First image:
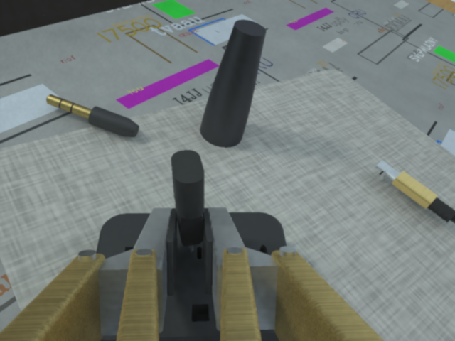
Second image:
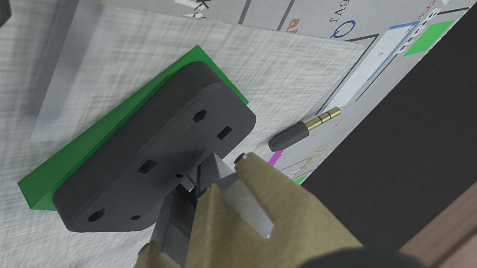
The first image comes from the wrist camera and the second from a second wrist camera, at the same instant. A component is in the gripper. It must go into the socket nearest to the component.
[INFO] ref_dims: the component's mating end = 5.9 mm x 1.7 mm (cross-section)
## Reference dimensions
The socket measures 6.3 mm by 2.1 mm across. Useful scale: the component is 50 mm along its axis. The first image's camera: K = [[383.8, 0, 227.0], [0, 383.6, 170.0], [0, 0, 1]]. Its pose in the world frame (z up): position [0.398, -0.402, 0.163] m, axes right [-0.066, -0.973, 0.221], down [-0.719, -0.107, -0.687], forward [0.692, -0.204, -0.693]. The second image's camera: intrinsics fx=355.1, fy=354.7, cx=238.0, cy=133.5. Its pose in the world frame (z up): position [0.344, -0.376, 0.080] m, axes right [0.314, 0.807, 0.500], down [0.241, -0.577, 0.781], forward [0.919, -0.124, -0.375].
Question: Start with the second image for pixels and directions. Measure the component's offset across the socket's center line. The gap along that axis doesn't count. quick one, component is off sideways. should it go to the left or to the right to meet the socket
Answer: to the left
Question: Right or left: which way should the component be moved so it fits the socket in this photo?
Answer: left
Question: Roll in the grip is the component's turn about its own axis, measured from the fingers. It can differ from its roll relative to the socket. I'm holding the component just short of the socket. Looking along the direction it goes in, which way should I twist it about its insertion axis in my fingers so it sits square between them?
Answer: Clockwise
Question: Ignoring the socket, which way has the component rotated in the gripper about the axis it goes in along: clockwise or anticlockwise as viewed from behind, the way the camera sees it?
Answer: anticlockwise
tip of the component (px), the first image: [191, 250]
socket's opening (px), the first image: [199, 252]
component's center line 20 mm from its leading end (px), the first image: [189, 220]
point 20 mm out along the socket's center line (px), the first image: [200, 225]
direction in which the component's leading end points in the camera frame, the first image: [-0.04, 0.72, 0.69]
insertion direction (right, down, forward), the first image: [-0.07, 0.69, 0.72]
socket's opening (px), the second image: [179, 175]
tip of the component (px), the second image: [186, 171]
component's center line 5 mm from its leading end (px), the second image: [193, 179]
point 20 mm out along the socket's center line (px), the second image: [205, 209]
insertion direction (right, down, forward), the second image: [-0.62, -0.68, 0.39]
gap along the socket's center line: 0 mm
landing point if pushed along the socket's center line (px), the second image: [186, 170]
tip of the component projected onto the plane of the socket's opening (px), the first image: [191, 250]
